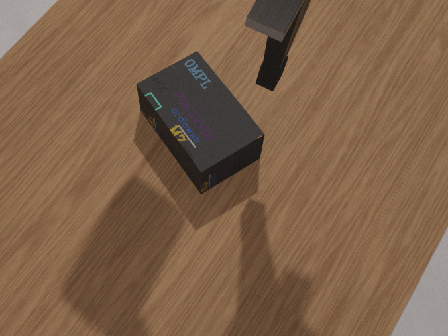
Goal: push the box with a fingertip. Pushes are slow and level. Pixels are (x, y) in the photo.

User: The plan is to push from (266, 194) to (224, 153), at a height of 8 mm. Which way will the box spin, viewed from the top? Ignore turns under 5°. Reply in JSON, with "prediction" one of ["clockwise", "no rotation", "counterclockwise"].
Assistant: {"prediction": "no rotation"}
